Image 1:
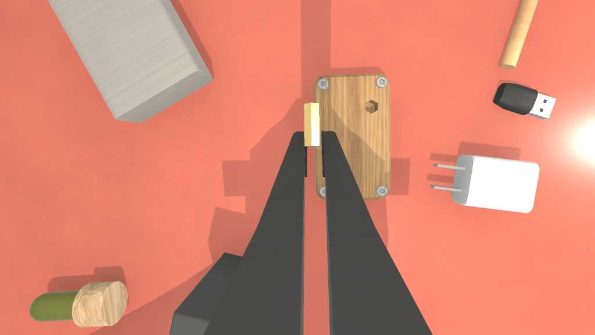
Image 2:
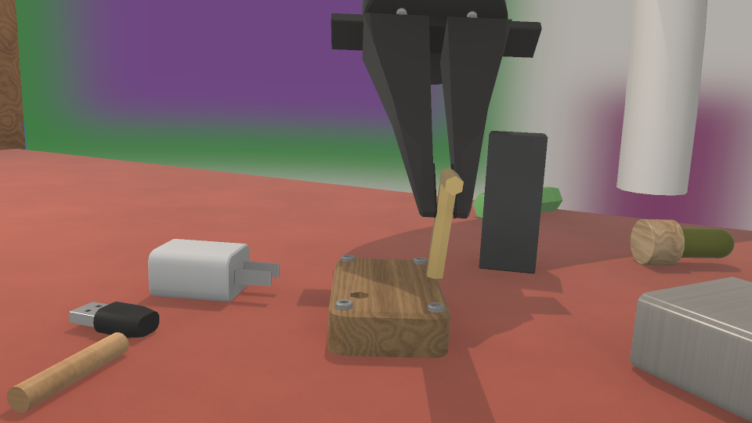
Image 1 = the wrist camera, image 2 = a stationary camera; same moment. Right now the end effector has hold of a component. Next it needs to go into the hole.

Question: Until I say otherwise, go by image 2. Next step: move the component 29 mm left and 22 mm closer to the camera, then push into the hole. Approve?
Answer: No. Swing the component's rear end 5° left and 3° farther from the camera, pivoting on its tip. Then make that move, and push it straight in.
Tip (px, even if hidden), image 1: [318, 143]
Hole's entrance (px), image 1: [371, 106]
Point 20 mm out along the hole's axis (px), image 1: [379, 101]
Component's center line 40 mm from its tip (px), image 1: [312, 137]
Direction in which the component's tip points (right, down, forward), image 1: [0.14, -0.02, 0.99]
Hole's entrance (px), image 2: [359, 295]
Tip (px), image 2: [434, 276]
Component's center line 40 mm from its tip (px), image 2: [448, 181]
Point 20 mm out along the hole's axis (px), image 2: [361, 243]
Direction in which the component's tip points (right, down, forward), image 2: [-0.12, 0.96, 0.24]
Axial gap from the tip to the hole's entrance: 2 mm
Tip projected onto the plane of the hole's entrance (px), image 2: [433, 281]
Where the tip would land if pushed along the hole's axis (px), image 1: [318, 143]
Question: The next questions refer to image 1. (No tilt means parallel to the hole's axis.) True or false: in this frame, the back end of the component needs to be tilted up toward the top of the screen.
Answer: False
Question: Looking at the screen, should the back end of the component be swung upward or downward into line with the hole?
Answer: downward
